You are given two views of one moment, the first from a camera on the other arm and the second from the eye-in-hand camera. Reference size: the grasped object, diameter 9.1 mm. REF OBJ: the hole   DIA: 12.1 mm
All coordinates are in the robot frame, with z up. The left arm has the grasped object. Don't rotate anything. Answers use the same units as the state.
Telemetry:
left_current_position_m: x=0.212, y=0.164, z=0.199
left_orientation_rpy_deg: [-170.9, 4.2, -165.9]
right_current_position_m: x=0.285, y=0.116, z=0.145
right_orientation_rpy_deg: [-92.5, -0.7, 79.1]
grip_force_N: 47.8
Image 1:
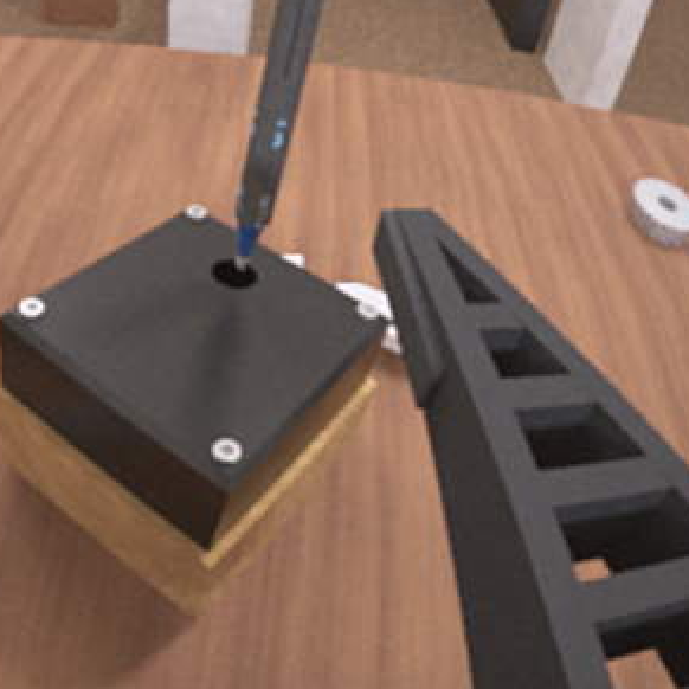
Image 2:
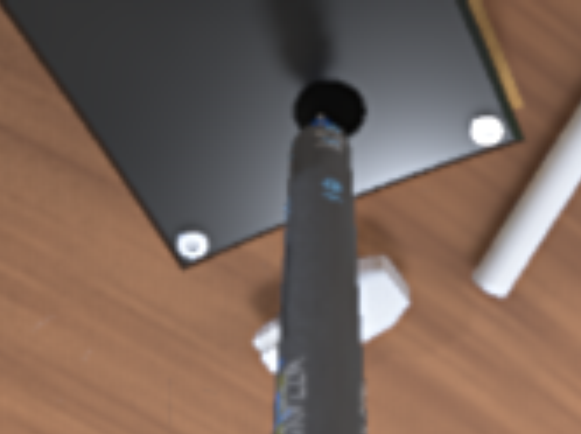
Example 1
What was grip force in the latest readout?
47.8 N
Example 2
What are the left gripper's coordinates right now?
x=0.212, y=0.164, z=0.199
